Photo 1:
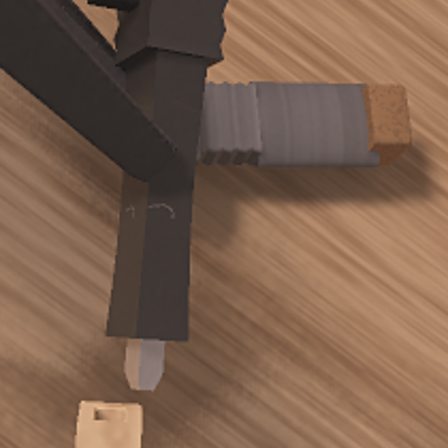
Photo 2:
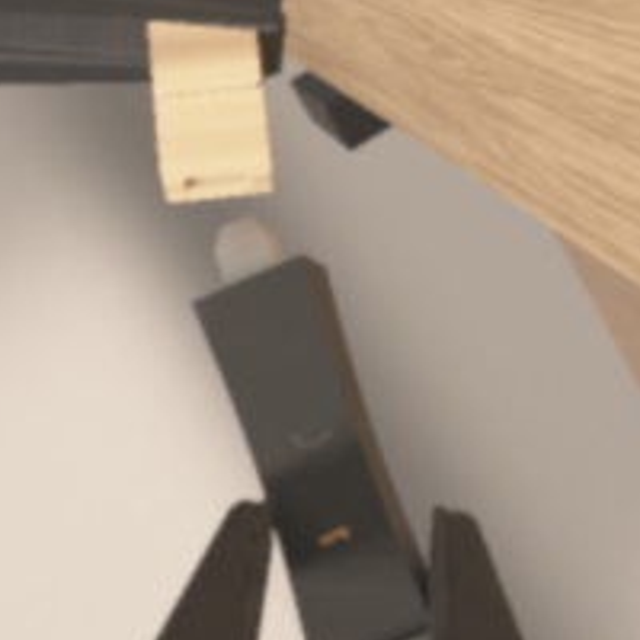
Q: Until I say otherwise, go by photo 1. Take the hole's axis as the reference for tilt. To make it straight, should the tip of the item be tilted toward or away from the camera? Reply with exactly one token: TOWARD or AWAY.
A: AWAY
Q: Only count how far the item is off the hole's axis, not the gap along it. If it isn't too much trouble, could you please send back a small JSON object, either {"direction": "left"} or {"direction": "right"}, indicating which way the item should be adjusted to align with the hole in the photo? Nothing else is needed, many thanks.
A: {"direction": "left"}
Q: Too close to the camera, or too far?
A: Too far.
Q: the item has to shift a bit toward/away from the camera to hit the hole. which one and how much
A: toward, 1 mm
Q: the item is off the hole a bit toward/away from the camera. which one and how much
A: away, 1 mm
